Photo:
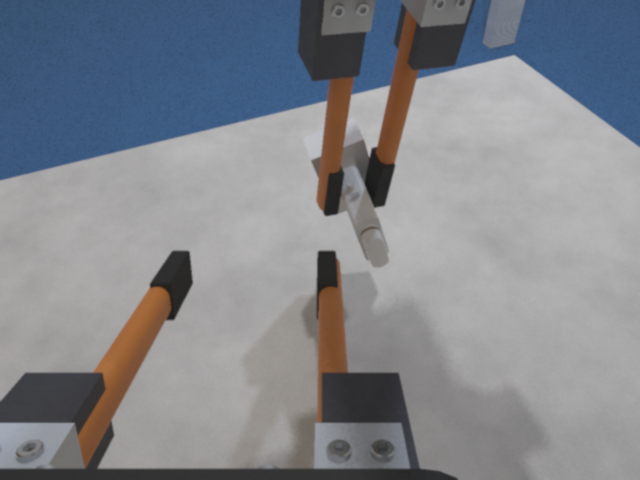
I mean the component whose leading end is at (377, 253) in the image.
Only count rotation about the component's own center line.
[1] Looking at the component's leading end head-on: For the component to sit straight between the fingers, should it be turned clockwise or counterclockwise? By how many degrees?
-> 21 degrees clockwise
